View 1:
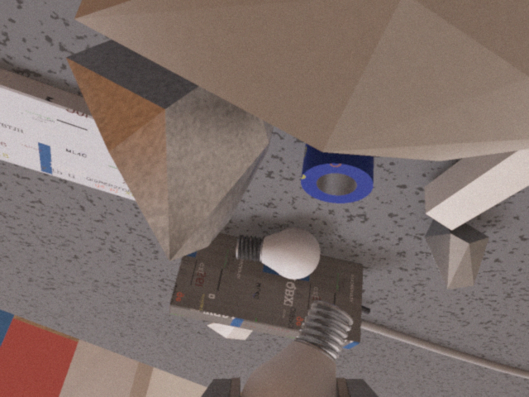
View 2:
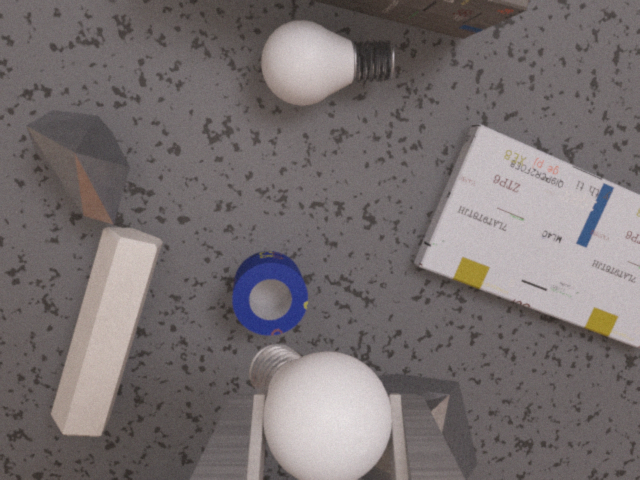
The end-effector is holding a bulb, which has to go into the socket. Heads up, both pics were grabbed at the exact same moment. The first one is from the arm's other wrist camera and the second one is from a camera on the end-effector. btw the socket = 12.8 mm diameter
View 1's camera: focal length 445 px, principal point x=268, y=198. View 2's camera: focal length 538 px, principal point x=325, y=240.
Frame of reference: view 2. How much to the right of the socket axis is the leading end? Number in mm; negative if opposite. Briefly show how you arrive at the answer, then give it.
Leading end at x=272, y=368, socket at x=270, y=299
Gap along the axis ≈ 41.8 mm
Pushed straight in, it lands at x=265, y=310
Its miss has a component of 6.1 px to the left
Scale that way ≈ 3.35 px/mm
Offset = 6.1 / 3.35 = 1.8 mm
Answer: -1.8
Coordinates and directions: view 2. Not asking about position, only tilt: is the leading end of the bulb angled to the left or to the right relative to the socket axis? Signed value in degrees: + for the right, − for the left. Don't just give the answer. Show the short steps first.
Leading end at x=272, y=368
30 mm back along its center line: x=337, y=425
If it were straight, that would be at x=280, y=440
The difference has a component of 58.7 px to the right
At about 5.75 px/mm, that's 58.7 / 5.75 = 10.2 mm
Its rear end leans asin(10.2 / 30) = 20° that way, so its leading end points to the left
Answer: -20
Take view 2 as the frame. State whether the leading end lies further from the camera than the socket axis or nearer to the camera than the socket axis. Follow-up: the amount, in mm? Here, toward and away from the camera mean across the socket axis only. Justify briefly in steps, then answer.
View 2: leading end at x=272, y=368, socket at x=270, y=299
View 1: leading end at x=333, y=311, socket at x=336, y=184
Let g be the gap along the axis, d the offset away from view 2's camera, and s the offset to the right in view 2
s ≈ -1.8 mm
In view 2 it looks 15.2 mm out along the axis: 0.3 g + 0.96 d + 0.02 s = 15.2
In view 1 it looks 33.2 mm out along the axis: 0.84 g - 0.55 d + 0.01 s = 33.2
Solving: g = 41.5 mm, d = 2.9 mm
Answer: further, 2.9 mm
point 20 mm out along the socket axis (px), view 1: x=332, y=241
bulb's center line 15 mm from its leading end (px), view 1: x=308, y=364
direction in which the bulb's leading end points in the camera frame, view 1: [0.47, -0.77, 0.42]
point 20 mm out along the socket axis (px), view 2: x=274, y=321
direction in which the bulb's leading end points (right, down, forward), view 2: [-0.47, -0.13, 0.87]
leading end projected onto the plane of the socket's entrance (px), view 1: x=342, y=179
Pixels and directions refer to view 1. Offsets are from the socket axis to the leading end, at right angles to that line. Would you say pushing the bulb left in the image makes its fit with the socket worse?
No
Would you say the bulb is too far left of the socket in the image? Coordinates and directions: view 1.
No
